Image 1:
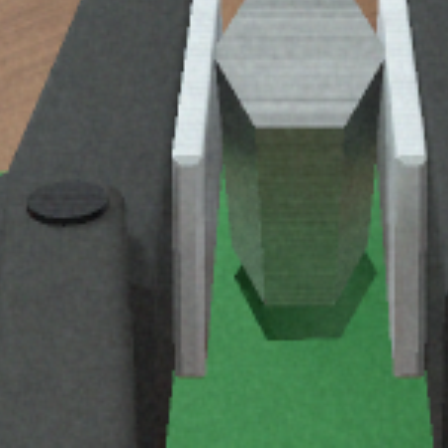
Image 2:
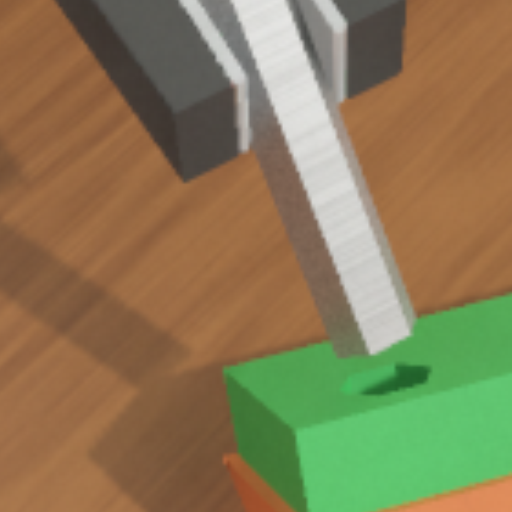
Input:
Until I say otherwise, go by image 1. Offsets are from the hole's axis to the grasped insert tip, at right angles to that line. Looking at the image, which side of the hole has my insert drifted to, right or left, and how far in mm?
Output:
Right, 1 mm
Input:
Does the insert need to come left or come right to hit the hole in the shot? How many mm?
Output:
Left, 1 mm
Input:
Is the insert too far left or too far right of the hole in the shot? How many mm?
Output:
Right, 1 mm
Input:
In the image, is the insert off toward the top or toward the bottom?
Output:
Top
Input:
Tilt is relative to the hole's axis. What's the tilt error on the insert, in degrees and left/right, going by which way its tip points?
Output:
13° left
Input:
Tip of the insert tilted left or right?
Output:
Left
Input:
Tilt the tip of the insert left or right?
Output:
Right
